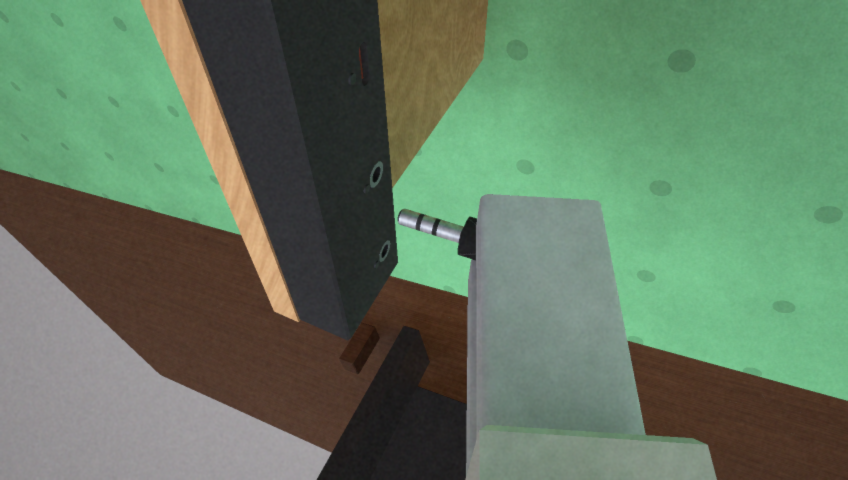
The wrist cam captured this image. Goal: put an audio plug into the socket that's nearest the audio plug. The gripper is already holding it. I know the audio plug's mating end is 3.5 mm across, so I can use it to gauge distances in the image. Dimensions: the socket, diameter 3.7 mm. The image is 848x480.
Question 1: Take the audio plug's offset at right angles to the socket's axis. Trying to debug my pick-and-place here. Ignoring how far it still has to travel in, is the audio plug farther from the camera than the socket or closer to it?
Closer

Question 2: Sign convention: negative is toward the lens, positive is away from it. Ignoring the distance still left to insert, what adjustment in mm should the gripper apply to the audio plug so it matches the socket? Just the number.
4.9

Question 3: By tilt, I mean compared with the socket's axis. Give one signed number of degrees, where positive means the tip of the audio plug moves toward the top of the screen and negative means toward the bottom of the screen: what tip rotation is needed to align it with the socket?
2

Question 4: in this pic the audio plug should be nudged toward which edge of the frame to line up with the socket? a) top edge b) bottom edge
a

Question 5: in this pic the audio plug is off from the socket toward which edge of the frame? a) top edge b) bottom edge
b

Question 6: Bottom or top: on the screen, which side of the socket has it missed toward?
bottom

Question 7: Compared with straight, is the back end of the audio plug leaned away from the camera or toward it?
Away from the camera

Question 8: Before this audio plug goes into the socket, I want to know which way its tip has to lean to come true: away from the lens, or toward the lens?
Away from the lens

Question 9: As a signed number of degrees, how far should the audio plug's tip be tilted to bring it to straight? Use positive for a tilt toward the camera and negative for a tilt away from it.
-3°
